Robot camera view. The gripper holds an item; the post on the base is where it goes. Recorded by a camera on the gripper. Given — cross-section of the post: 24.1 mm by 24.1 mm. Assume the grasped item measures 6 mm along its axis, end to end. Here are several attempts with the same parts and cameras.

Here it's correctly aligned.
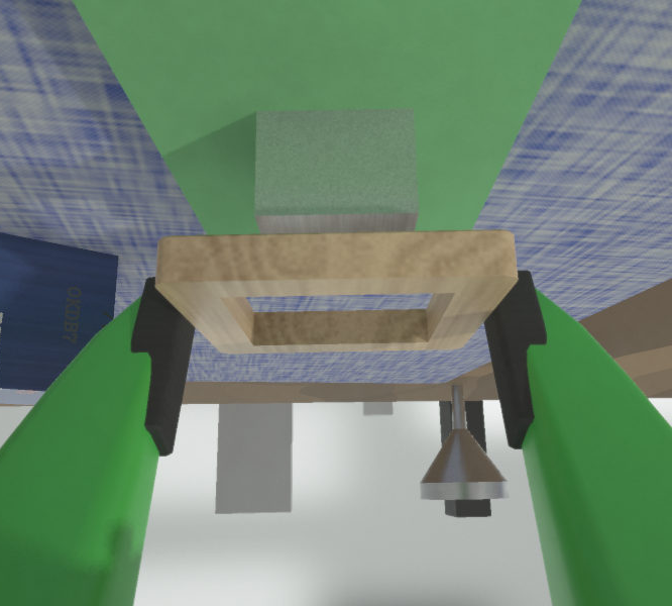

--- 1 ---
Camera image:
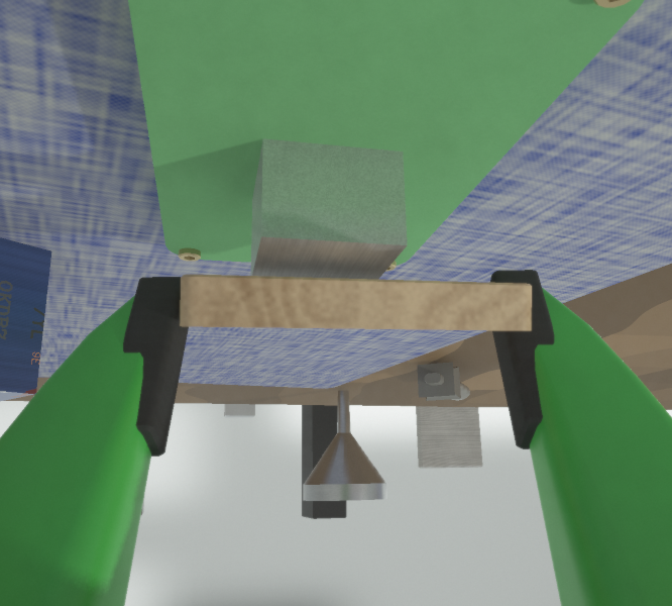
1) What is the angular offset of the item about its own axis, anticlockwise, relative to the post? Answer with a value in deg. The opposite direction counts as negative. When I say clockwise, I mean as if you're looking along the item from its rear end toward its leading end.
1
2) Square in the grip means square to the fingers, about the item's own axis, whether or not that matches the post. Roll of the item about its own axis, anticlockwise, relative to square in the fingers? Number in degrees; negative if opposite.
-11
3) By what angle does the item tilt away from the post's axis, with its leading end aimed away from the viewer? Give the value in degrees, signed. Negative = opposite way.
-15
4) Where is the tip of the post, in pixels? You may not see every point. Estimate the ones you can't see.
(323, 265)
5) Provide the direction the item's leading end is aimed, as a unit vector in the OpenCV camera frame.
[0.02, -1.00, 0.02]

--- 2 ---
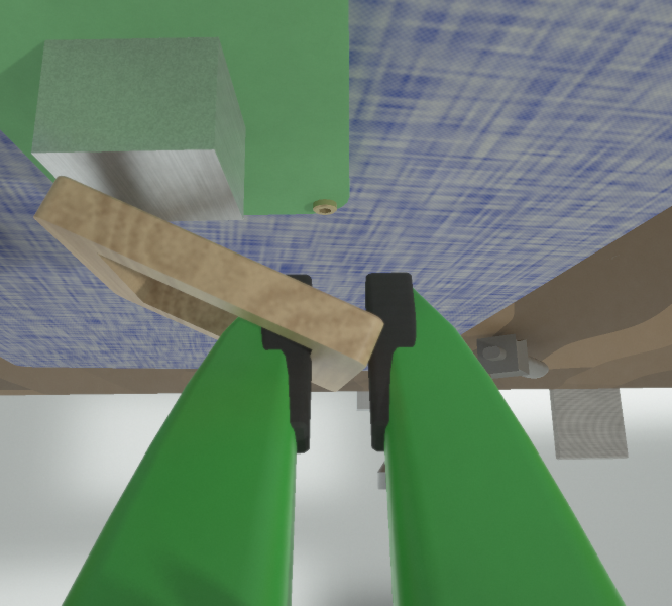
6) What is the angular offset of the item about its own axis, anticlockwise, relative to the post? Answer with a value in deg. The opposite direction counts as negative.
-7
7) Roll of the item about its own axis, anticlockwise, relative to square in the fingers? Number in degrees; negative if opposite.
-7
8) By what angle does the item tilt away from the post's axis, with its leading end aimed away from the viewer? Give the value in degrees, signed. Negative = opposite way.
-7
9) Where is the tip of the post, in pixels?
(150, 190)
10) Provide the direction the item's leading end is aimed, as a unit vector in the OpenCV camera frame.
[0.40, -0.89, 0.24]

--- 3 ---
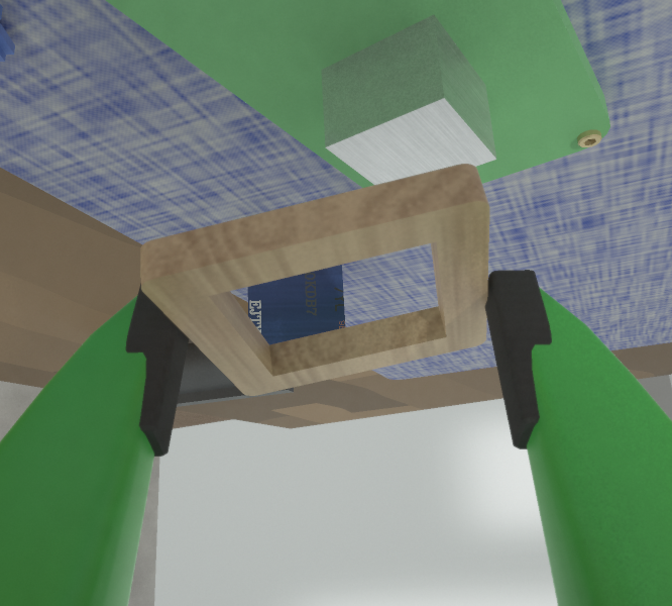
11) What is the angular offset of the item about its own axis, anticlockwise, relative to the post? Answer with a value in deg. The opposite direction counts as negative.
-24
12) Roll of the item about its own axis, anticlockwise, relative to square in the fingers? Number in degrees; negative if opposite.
10
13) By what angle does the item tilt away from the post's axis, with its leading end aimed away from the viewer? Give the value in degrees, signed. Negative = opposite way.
9
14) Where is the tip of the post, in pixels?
(413, 153)
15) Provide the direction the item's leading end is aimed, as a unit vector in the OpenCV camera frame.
[-0.16, -0.87, 0.47]
